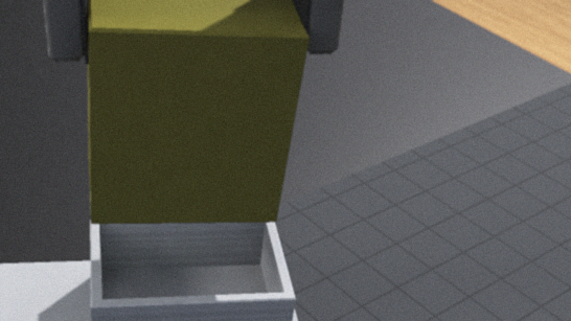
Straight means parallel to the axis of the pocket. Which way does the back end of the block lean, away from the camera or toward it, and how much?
Toward the camera, 2 degrees.
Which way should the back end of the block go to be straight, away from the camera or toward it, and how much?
Away from the camera, 2 degrees.
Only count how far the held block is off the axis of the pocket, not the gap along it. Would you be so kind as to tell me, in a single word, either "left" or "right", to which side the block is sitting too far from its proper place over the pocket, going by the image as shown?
left
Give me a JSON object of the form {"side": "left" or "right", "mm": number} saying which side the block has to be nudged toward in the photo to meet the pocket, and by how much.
{"side": "right", "mm": 3.2}
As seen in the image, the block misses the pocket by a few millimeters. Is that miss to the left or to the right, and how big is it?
To the left, 3.2 mm
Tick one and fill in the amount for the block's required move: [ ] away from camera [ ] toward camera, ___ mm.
Toward camera, 3.0 mm
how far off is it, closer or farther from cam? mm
farther, 3.0 mm
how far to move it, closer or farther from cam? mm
closer, 3.0 mm
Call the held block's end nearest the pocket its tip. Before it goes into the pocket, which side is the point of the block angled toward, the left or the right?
It's angled toward the left.
